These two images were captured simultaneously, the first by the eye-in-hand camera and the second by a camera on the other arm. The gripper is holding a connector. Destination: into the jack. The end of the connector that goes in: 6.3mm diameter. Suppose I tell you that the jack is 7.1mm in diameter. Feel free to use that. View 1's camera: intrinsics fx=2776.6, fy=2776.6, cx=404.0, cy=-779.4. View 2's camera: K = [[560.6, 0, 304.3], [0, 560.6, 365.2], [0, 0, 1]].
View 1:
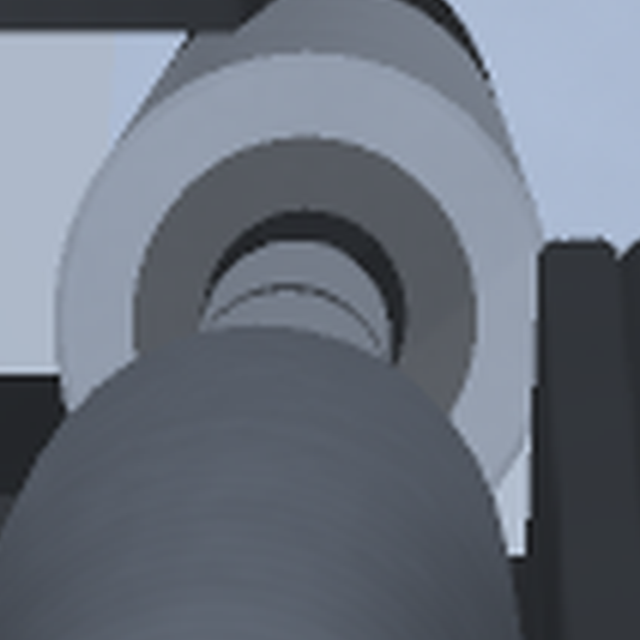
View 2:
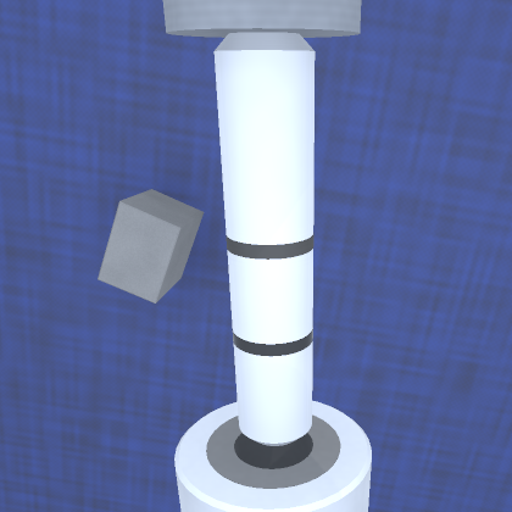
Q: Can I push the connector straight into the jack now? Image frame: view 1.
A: Yes. It's lined up and straight, so push it straight in.
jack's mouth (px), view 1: [304, 316]
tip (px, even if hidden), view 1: [296, 333]
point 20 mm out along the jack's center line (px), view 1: [287, 460]
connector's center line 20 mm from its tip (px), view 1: [273, 484]
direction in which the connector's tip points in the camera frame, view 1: [-0.01, 0.19, 0.98]
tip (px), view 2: [275, 430]
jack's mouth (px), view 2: [273, 444]
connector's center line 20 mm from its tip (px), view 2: [269, 197]
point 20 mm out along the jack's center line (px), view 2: [266, 219]
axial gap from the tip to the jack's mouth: 0.2 cm
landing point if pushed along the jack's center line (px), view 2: [276, 446]
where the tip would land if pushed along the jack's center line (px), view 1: [297, 323]
